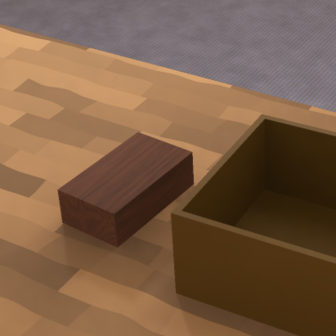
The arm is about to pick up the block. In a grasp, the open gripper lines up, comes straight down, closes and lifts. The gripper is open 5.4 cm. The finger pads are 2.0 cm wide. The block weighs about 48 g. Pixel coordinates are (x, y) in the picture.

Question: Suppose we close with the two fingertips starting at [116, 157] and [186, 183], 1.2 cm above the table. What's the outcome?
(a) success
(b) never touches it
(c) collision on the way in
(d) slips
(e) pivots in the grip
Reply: a
